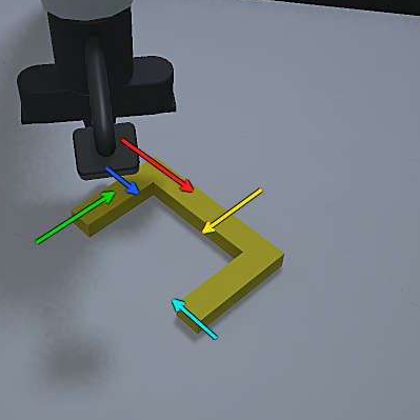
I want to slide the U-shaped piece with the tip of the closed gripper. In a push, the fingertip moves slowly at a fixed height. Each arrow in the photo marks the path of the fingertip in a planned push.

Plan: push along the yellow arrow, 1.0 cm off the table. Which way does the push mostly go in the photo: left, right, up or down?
left

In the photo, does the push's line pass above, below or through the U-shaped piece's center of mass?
Below it

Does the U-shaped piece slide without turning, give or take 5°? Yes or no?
No
